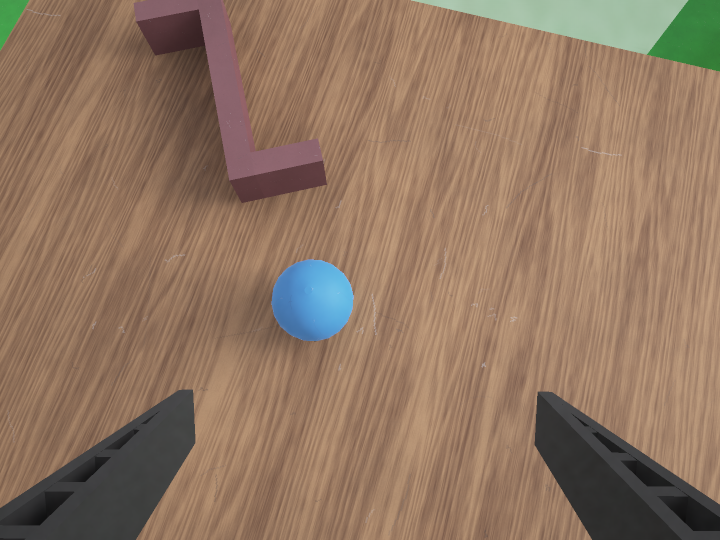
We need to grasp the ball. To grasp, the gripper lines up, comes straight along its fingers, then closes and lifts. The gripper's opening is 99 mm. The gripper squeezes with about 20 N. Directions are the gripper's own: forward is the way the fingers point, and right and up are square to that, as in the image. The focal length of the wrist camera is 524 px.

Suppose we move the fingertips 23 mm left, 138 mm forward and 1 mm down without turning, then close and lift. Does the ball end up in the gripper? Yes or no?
Yes
